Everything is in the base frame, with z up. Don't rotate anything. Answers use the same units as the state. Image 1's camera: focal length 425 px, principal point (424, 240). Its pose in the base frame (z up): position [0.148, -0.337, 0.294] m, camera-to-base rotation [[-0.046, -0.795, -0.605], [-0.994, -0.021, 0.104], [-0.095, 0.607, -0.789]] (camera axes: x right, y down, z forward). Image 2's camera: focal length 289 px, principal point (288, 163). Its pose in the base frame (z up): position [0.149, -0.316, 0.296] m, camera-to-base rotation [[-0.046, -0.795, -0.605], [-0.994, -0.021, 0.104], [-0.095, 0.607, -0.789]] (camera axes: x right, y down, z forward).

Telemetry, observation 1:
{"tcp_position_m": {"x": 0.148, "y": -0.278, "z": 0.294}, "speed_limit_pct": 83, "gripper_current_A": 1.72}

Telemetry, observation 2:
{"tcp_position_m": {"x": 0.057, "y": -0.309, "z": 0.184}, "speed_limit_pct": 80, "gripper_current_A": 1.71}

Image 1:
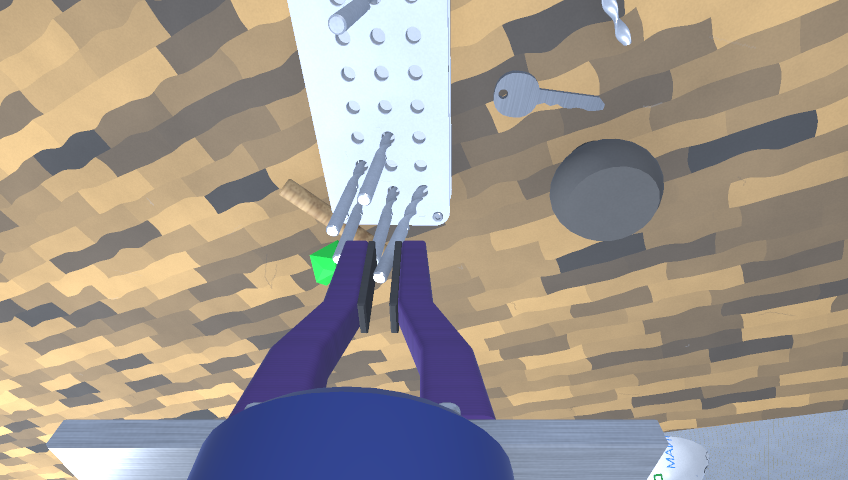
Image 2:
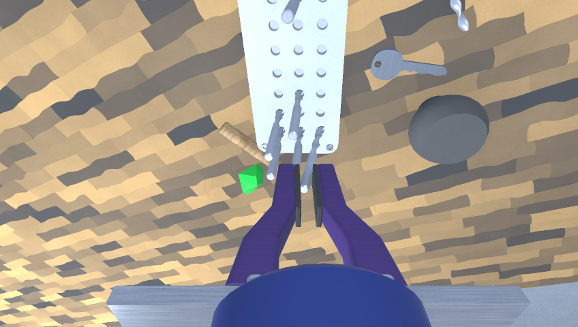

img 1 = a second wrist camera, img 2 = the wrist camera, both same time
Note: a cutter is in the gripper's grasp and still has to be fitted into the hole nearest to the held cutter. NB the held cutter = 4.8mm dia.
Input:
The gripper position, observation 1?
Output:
{"x": 0.148, "y": -0.278, "z": 0.294}
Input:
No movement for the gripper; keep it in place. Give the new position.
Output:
{"x": 0.057, "y": -0.309, "z": 0.184}
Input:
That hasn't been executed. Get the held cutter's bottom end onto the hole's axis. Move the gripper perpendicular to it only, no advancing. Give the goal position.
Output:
{"x": 0.054, "y": -0.309, "z": 0.184}
